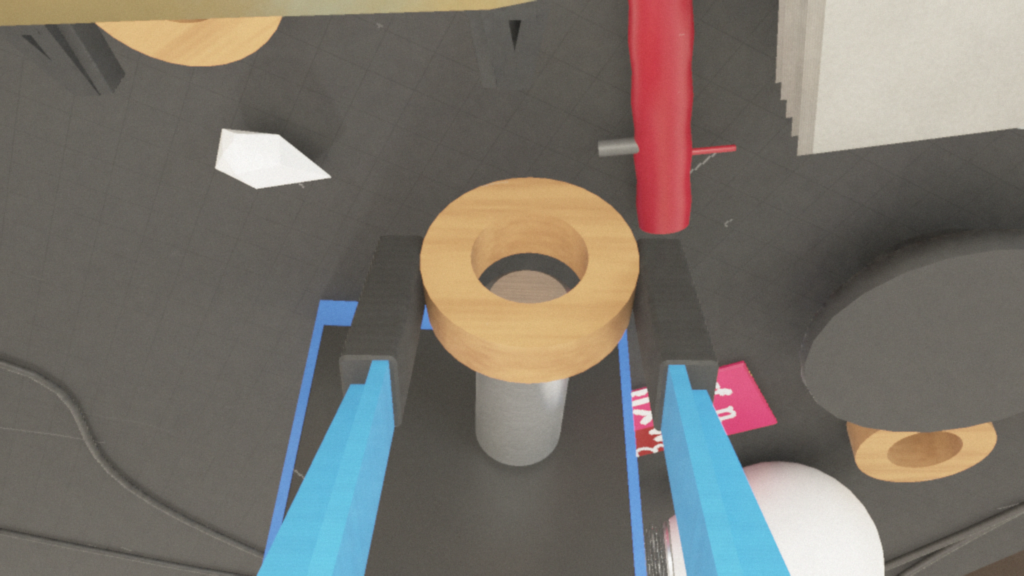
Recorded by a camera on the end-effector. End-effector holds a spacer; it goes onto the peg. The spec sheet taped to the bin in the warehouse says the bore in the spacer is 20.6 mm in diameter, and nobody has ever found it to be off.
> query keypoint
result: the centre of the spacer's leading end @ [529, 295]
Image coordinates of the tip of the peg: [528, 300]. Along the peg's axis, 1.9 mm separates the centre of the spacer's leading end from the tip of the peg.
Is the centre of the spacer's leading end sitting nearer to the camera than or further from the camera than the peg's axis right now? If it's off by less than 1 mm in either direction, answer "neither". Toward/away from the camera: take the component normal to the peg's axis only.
neither
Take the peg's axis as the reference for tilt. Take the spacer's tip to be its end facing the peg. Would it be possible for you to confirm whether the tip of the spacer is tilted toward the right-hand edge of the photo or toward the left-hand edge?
It is tilted toward the right-hand edge.
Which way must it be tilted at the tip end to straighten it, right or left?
left
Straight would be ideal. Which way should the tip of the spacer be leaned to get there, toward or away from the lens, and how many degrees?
Toward the lens, 3.9°
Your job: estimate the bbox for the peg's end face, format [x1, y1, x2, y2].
[488, 270, 568, 332]
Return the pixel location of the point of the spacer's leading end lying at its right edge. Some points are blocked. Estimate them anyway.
[632, 301]
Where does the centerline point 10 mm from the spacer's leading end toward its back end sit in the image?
[529, 261]
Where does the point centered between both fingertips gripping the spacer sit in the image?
[529, 267]
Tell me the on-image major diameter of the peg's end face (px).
81
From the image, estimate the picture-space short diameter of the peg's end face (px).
61
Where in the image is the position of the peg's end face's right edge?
[568, 304]
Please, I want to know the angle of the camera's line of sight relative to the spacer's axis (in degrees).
36.8
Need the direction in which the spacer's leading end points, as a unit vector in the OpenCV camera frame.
[0.01, 0.61, 0.80]
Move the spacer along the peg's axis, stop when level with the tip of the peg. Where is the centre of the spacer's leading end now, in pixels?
[528, 301]
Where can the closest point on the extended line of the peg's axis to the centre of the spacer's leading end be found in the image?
[529, 294]
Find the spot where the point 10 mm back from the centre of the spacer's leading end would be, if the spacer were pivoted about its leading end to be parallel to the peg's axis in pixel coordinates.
[532, 258]
